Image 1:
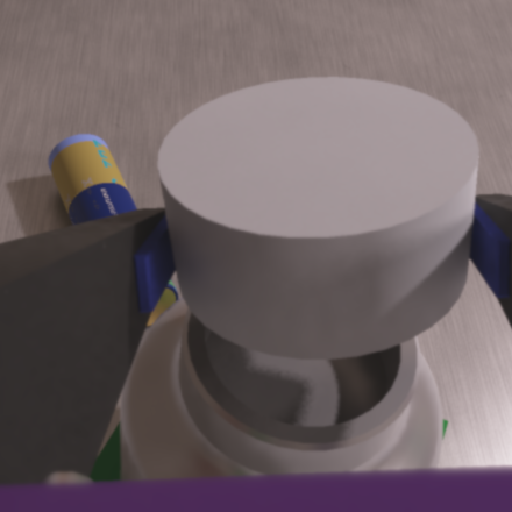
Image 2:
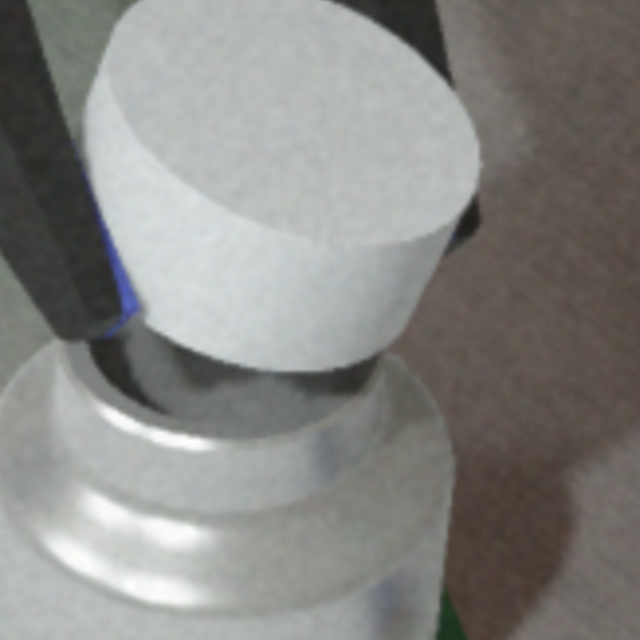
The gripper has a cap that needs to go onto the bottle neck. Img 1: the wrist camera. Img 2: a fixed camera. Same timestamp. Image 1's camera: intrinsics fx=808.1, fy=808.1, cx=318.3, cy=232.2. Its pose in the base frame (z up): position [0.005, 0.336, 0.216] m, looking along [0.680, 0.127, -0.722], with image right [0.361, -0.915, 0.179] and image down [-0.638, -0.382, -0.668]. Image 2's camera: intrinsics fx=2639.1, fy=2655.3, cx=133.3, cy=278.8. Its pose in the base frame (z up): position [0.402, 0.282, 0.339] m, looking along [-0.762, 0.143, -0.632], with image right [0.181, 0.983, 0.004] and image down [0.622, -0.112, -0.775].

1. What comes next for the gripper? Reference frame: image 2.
Tilt the cap's top 17° left and 3° farther from the camera, pivoting on its bottom. Shift the cap 2.1 mm left and 2.8 mm farther from the camera. Then guide it straight on.
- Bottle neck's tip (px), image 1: [304, 337]
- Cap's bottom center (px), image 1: [322, 258]
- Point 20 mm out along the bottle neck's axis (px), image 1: [322, 276]
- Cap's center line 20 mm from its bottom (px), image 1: [318, 168]
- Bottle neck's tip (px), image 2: [221, 332]
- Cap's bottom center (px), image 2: [239, 233]
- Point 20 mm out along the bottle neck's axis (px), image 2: [225, 228]
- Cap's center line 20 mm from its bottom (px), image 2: [284, 132]
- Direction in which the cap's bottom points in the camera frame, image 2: [-0.29, 0.70, 0.65]
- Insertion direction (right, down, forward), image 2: [0.00, 0.77, 0.63]
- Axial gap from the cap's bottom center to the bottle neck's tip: 21.2 mm
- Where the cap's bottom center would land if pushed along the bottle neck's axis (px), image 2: [235, 345]
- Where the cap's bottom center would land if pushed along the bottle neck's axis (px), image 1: [304, 323]

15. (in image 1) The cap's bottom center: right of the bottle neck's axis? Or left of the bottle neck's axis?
Left

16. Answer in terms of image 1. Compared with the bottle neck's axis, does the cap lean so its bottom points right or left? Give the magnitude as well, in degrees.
Right, 14°

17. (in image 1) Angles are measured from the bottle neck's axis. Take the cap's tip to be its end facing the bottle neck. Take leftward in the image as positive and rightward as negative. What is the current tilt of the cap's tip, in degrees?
-14°
